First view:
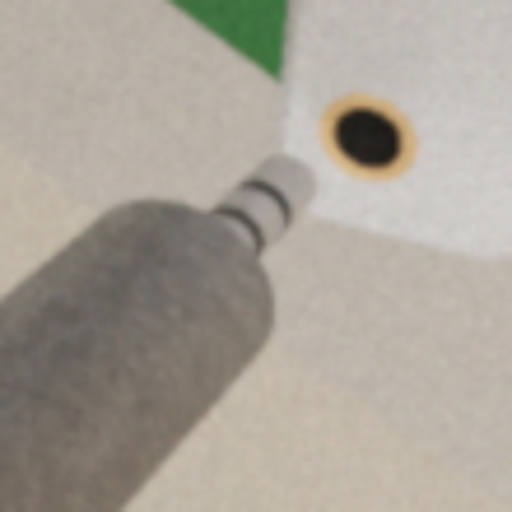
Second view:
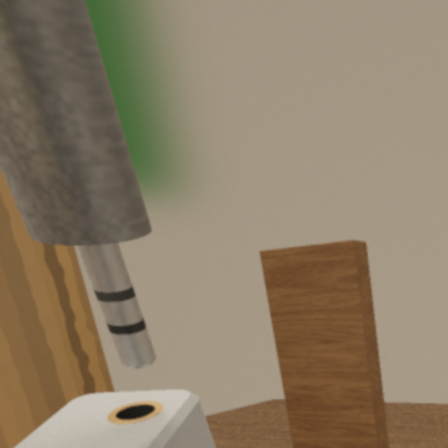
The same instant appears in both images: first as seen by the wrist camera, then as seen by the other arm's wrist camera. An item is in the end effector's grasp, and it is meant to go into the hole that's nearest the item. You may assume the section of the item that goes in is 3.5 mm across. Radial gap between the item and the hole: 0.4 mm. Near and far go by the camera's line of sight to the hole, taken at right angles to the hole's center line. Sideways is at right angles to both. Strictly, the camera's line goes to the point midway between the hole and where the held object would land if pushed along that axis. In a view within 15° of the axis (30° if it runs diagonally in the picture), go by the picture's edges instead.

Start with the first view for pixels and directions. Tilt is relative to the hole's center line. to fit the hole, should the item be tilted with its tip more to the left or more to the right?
left

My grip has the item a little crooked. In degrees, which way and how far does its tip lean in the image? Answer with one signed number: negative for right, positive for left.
-5°

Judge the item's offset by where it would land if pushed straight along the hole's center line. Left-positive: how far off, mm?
2.2 mm

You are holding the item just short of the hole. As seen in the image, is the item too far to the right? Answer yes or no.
No

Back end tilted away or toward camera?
toward

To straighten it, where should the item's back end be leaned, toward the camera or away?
It should be leaned away from the camera.
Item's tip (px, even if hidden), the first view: [291, 178]
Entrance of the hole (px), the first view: [368, 138]
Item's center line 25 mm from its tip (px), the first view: [59, 404]
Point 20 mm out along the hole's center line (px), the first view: [241, 320]
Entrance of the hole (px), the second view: [135, 412]
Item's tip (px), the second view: [140, 363]
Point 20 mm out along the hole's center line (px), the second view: [59, 229]
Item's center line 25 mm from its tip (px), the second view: [43, 92]
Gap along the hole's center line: 5.9 mm
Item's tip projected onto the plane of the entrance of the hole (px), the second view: [158, 410]
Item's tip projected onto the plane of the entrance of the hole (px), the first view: [326, 131]

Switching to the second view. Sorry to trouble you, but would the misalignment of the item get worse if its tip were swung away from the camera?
Yes

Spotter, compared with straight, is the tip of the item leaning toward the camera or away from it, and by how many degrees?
Away from the camera, 5°
